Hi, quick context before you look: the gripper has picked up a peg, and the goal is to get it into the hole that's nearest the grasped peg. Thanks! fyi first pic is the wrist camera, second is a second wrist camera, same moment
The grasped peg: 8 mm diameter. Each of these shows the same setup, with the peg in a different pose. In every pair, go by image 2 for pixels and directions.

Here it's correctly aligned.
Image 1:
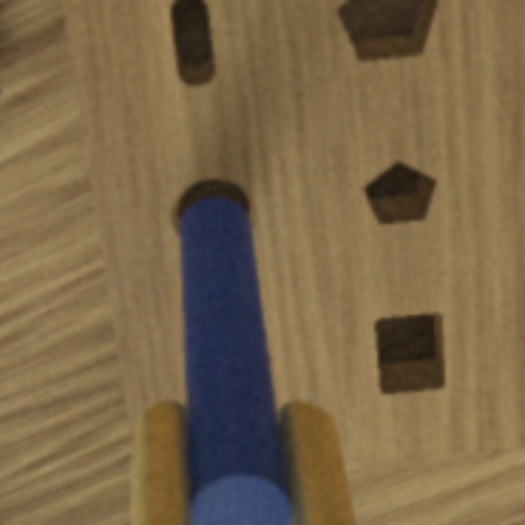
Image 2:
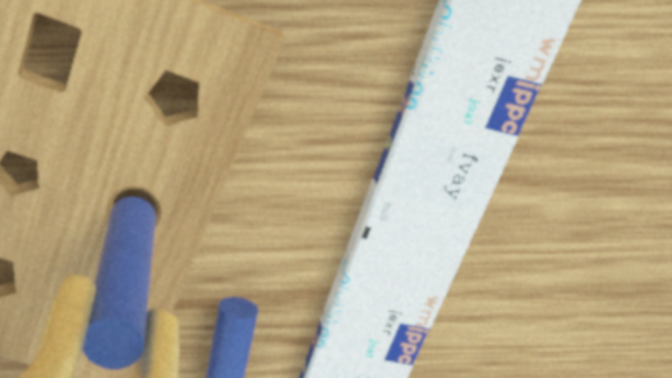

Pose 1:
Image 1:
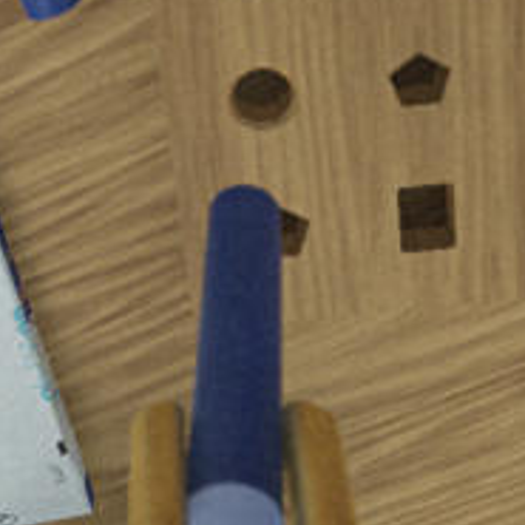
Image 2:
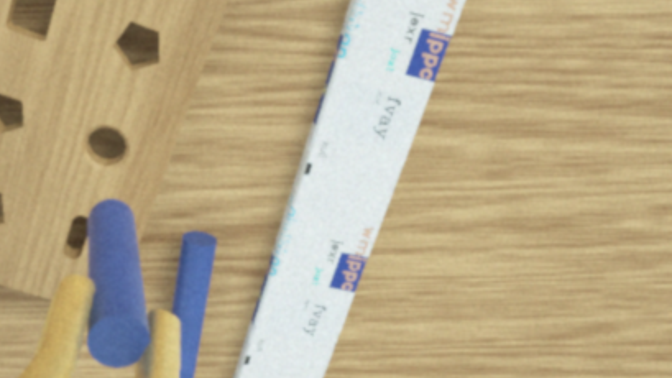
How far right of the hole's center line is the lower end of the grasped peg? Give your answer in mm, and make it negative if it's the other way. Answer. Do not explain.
+4.1

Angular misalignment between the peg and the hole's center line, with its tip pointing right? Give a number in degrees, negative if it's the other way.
-6.0

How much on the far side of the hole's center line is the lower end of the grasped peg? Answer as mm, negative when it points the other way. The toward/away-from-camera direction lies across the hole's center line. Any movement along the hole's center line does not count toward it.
+2.8

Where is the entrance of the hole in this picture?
(105, 147)

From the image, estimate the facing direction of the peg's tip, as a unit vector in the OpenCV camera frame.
[-0.15, -0.46, 0.88]

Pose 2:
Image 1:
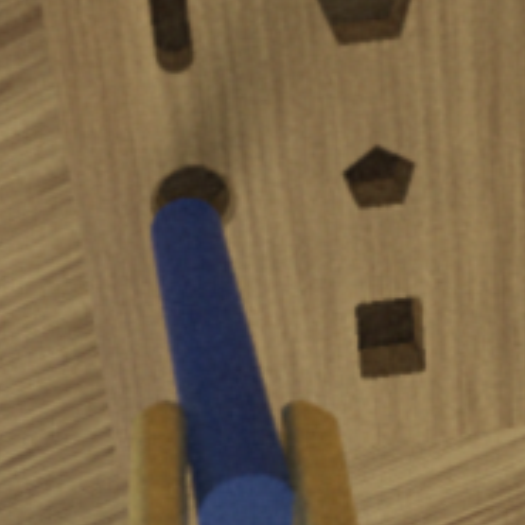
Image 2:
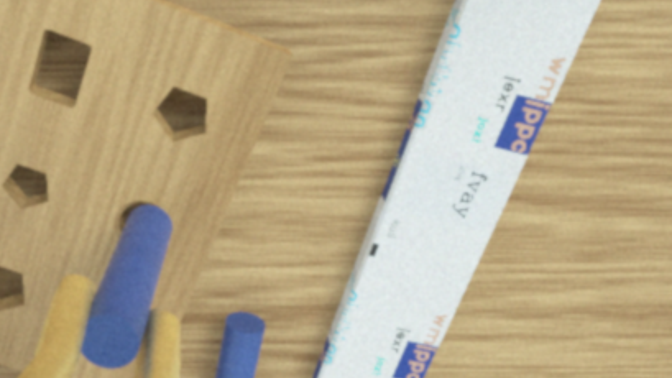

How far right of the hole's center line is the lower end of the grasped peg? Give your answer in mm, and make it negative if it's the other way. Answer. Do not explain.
+1.4

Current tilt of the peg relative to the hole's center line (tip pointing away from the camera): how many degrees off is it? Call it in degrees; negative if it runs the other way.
+0.9

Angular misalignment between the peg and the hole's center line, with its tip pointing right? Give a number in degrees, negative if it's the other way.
+3.5

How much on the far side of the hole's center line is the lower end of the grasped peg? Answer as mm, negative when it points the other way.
-1.5

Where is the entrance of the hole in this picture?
(141, 226)

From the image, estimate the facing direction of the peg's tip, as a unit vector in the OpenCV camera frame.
[0.06, -0.43, 0.90]

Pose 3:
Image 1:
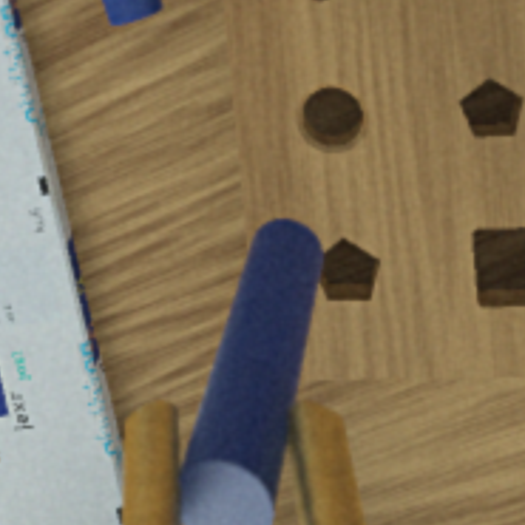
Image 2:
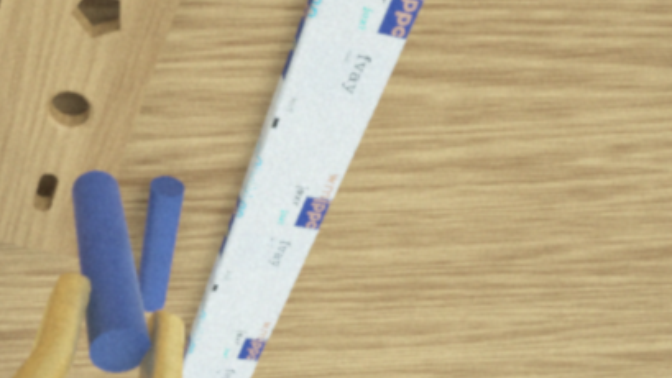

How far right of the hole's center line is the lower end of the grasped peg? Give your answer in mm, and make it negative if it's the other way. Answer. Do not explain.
+5.9

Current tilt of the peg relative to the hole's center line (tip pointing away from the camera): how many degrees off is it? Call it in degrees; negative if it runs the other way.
+5.4

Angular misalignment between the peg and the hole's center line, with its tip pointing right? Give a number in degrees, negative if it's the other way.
-6.5

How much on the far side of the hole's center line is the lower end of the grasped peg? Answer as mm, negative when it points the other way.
-4.2

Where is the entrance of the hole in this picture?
(69, 111)

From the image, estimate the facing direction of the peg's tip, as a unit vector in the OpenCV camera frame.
[-0.21, -0.62, 0.76]

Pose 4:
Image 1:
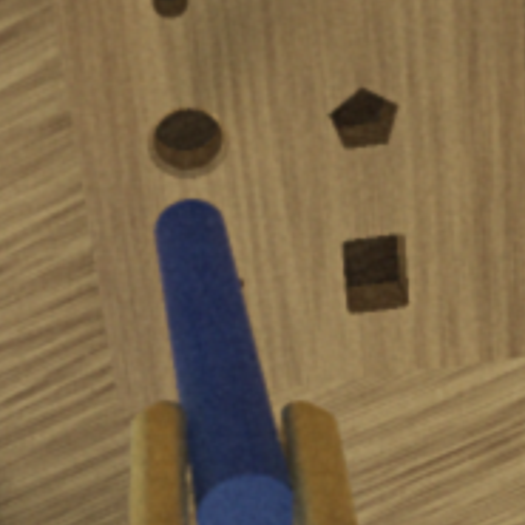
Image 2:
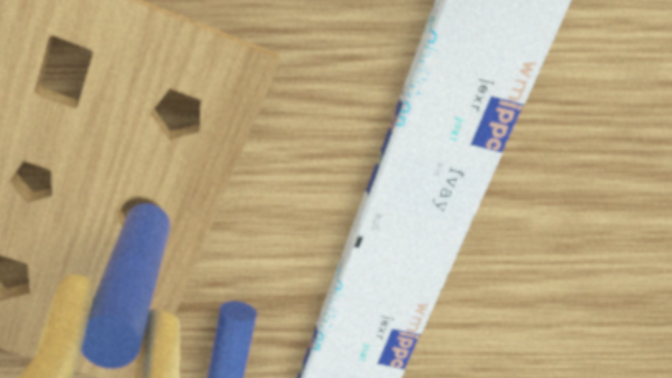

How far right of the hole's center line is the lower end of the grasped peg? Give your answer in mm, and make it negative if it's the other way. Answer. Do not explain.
+1.6

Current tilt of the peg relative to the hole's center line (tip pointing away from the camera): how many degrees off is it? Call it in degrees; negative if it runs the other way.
+0.6

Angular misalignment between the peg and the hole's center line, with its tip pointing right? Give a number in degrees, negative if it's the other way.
+2.8

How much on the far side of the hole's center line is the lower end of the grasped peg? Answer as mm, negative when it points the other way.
-4.2

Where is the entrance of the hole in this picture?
(139, 219)

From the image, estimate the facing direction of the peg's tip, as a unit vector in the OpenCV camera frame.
[0.05, -0.44, 0.90]
